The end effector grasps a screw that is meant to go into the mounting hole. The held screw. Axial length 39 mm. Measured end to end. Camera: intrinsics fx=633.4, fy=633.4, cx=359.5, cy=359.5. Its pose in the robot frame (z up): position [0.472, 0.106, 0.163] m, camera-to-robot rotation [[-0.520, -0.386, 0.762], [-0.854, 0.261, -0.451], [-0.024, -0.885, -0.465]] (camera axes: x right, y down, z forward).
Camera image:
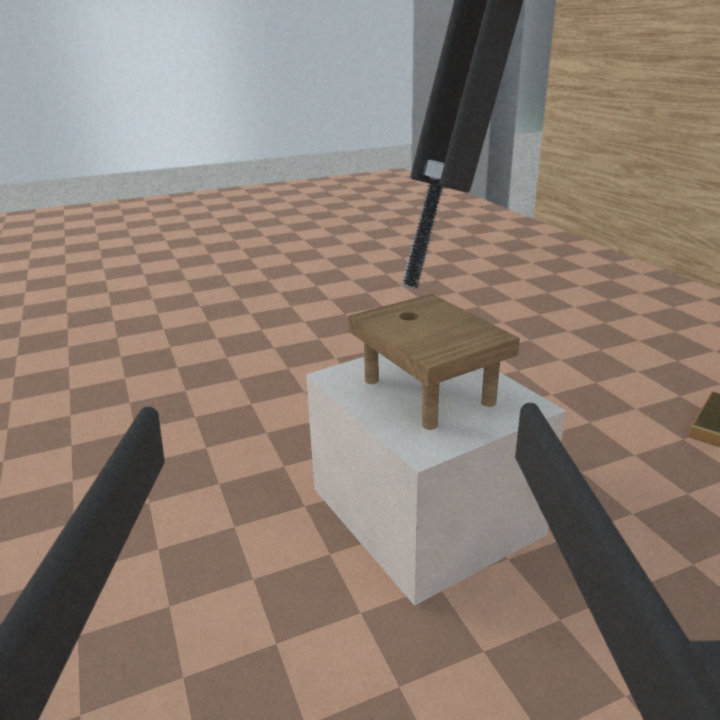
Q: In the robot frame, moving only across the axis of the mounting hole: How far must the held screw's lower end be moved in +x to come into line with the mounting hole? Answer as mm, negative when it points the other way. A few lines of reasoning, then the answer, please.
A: Move right ≈ -0.1 mm, along [-0.58, -0.81, 0.00]
Move away from the camera ≈ 0.1 mm, along [0.81, -0.58, 0.00]
x: -0.1 × -0.58 + 0.1 × 0.81 = 0.1 mm
=> 0.1

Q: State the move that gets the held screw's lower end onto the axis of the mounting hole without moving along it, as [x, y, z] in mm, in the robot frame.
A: [0.2, 0.0, 0.0]

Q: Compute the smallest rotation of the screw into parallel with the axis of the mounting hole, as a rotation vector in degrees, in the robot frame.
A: [-18, -1, 0]

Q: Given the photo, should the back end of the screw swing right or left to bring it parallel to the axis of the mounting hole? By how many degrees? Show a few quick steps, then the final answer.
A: Tip at (409, 286)
30 mm back along its center line: (434, 193)
If it were straight, that would be at (410, 193)
The difference has a component of 23.6 px right
At about 3.27 px/mm, that's 23.6 / 3.27 = 7.2 mm
Its back end leans asin(7.2 / 30) = 14° that way, so its tip points left
=> left, 14 degrees

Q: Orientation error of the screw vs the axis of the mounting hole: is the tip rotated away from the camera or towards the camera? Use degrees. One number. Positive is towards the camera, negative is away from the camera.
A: 12

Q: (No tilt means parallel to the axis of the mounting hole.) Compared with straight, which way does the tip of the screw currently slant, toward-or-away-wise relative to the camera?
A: Toward the camera

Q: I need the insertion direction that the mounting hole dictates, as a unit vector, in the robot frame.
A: [0.00, 0.00, -1.00]

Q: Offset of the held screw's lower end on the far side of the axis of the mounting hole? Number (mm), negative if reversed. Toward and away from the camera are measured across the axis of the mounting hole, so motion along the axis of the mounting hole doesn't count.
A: -0.1

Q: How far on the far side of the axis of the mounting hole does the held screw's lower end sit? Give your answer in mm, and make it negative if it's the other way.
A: -0.1

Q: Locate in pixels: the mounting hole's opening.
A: (408, 316)

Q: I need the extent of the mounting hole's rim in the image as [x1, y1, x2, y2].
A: [398, 312, 418, 320]

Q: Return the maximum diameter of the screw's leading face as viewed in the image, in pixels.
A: 18 px

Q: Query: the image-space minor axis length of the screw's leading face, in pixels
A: 3 px

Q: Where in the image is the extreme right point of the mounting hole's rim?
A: (418, 316)

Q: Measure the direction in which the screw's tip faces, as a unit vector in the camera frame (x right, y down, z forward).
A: [-0.23, 0.93, 0.28]

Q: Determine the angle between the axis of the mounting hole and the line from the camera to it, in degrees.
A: 66 degrees

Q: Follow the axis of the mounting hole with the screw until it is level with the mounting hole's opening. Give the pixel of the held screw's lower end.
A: (409, 316)
